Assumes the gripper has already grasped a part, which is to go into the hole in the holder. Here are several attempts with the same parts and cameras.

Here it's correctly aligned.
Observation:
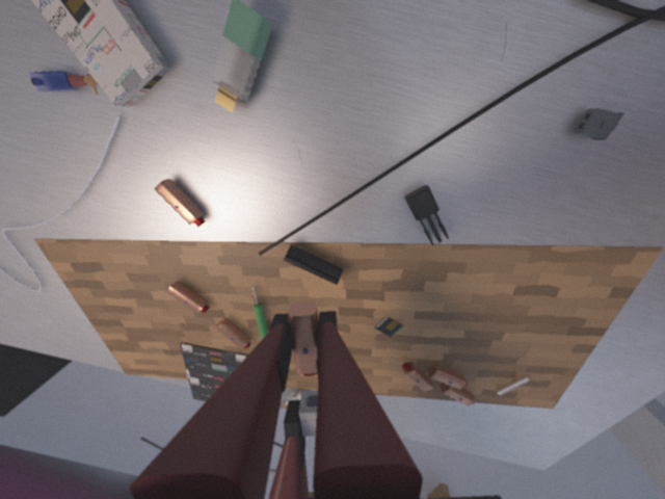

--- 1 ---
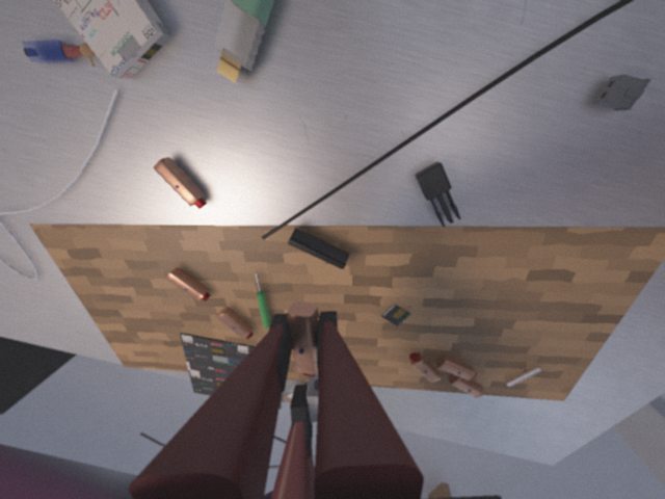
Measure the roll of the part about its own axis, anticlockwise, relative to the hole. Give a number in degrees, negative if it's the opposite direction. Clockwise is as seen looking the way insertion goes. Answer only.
-17
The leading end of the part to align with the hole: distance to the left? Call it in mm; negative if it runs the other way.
-6.2
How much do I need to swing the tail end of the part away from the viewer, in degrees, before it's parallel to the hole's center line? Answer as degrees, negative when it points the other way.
0
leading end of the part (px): [310, 371]
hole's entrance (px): [321, 384]
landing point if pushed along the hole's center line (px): [311, 382]
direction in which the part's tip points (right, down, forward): [0.05, 0.92, 0.39]

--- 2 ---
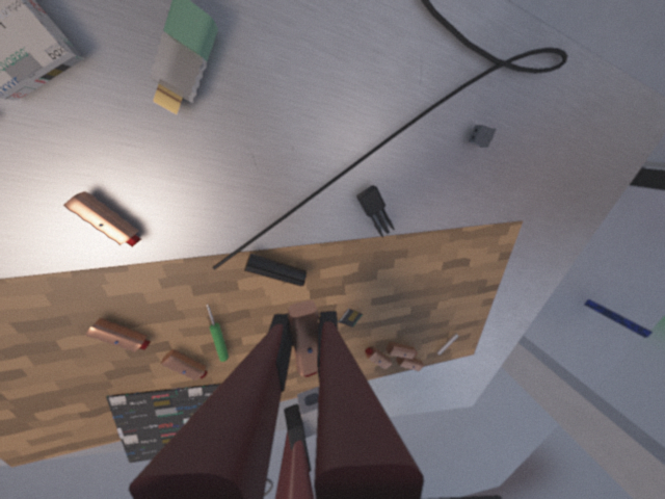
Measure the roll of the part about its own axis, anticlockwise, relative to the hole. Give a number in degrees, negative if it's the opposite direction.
0
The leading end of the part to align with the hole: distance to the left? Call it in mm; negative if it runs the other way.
+1.2
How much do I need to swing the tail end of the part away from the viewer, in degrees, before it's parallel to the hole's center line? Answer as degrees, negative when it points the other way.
0
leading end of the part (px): [310, 371]
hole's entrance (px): [311, 399]
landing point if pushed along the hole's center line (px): [314, 402]
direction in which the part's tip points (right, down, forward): [0.05, 0.92, 0.38]

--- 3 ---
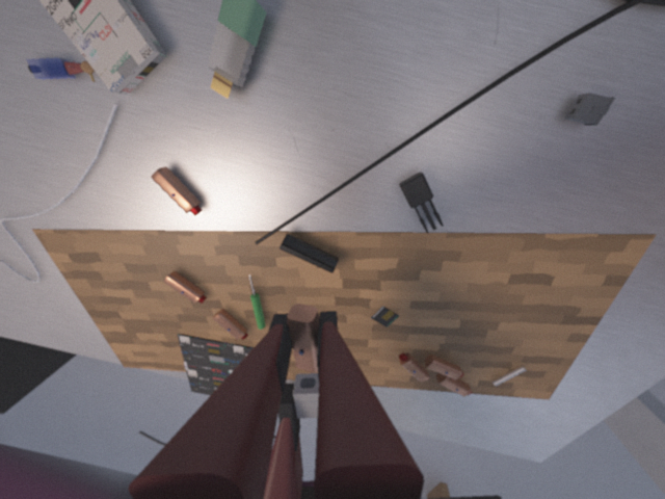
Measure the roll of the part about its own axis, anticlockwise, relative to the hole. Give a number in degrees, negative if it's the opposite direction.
-18
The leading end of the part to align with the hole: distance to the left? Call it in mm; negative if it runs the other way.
+2.9
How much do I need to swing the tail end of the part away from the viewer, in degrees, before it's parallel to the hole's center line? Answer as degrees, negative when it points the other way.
+7
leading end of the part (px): [310, 367]
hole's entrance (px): [307, 382]
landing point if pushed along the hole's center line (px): [312, 385]
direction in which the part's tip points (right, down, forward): [0.04, 0.87, 0.50]

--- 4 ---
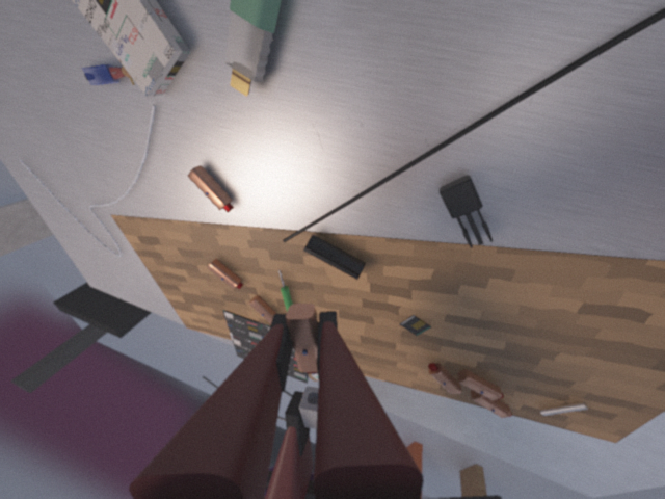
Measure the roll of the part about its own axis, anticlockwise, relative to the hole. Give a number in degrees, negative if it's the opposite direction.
+8
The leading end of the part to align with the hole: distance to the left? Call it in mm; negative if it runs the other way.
+2.8
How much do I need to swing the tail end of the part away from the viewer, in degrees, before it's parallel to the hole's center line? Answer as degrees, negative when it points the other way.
-2
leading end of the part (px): [313, 368]
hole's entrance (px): [314, 398]
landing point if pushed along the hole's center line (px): [318, 394]
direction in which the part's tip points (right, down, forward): [0.11, 0.89, 0.45]

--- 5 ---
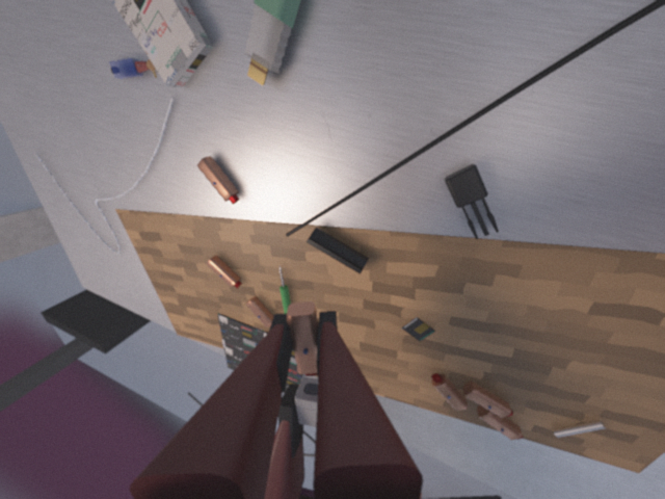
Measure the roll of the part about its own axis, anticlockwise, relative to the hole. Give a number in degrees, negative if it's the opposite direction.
+13
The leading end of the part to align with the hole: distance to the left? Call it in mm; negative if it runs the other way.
+1.3
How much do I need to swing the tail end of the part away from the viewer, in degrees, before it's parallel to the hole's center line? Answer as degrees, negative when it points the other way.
-1
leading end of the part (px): [312, 371]
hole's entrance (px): [312, 389]
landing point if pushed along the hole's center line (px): [313, 383]
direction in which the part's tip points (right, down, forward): [0.09, 0.92, 0.38]

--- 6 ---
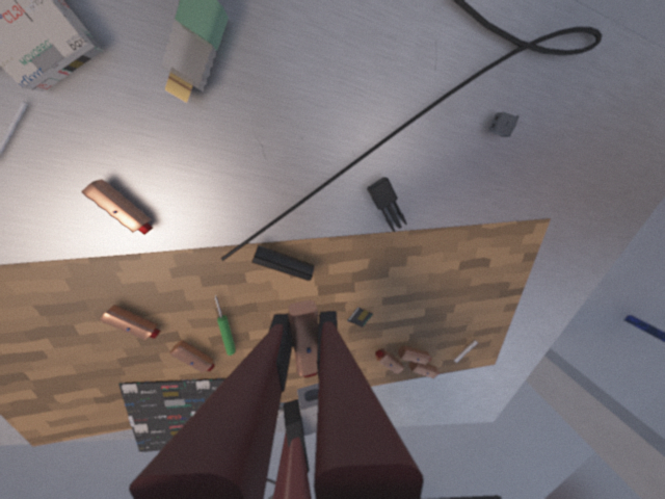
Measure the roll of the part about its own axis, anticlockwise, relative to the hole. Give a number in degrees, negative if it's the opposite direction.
0
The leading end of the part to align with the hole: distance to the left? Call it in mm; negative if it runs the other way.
+0.4
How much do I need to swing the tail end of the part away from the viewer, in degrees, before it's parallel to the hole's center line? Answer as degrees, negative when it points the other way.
0
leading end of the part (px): [310, 372]
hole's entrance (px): [312, 394]
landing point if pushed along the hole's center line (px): [312, 394]
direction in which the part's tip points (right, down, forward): [0.05, 0.93, 0.35]

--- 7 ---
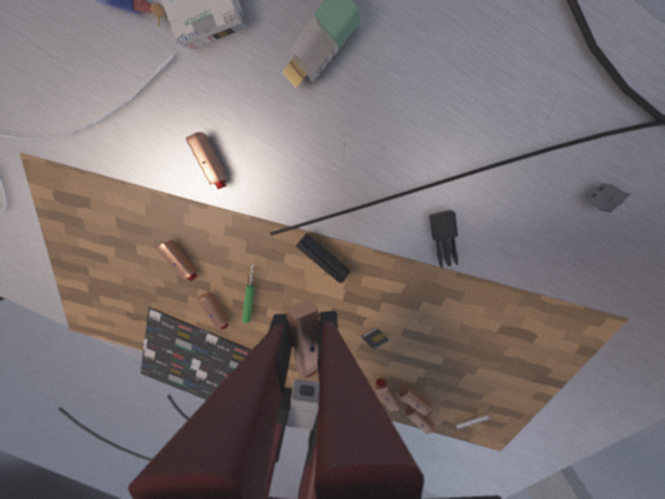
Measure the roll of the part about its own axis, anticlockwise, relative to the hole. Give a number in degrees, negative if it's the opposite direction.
+31
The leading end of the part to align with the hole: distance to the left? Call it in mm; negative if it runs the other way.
-1.1
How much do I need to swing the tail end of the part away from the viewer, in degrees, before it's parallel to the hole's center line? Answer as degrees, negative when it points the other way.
+5
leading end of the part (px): [310, 371]
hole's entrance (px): [307, 390]
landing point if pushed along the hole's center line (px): [305, 388]
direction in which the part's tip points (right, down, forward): [0.05, 0.92, 0.39]
